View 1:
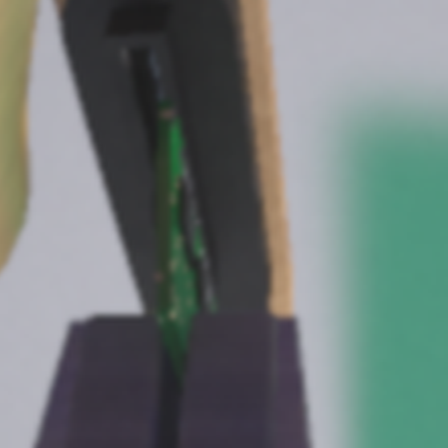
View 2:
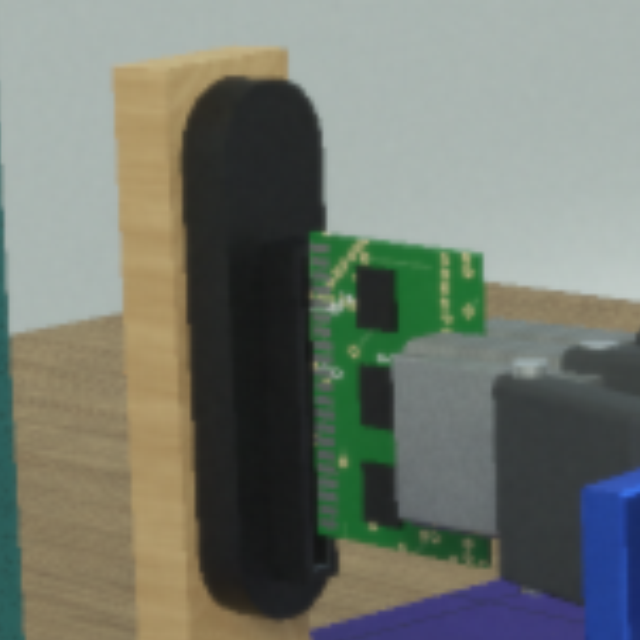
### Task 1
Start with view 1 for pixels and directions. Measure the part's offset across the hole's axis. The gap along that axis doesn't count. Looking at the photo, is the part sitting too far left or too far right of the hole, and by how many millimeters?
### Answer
Too far right, 3.9 mm

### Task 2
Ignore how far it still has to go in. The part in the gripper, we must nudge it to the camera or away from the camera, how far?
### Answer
To the camera, 4.3 mm.

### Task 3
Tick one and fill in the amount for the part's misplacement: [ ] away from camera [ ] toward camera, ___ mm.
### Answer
Away from camera, 4.3 mm

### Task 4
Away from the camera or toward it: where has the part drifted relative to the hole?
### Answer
Away from it

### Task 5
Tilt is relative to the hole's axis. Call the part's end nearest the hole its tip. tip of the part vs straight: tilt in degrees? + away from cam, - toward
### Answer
+1.7°

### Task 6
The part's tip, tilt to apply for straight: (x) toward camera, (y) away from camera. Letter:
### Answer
x

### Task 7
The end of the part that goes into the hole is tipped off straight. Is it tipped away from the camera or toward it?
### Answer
away

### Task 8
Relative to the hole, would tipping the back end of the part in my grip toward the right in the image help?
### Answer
No

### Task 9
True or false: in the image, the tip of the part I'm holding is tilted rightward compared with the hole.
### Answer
False

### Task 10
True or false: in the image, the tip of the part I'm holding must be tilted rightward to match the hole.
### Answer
True
